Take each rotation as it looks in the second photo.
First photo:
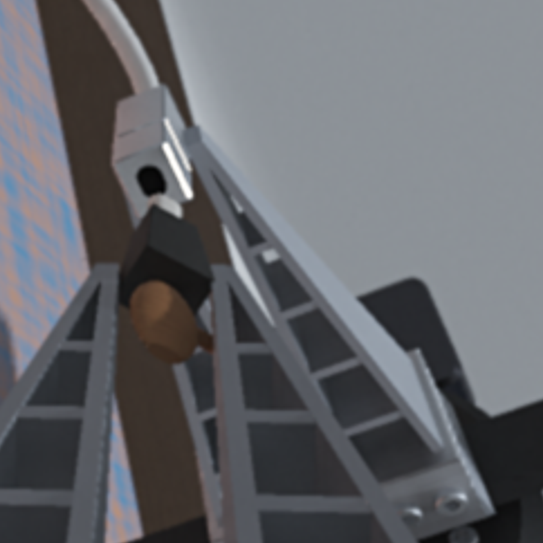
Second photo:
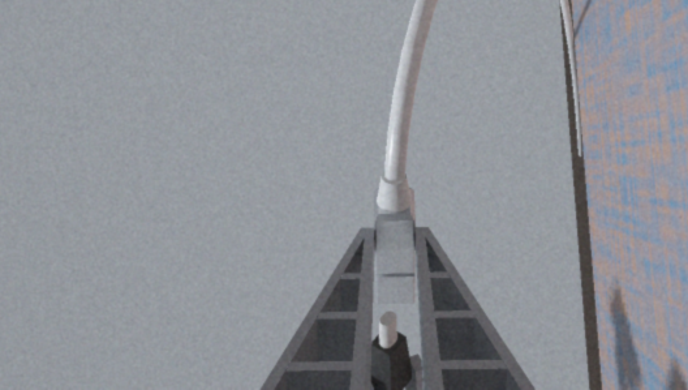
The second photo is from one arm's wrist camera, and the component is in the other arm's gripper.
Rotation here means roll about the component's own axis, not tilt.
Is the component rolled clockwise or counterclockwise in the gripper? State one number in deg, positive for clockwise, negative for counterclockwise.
-30
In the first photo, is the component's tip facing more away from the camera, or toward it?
away
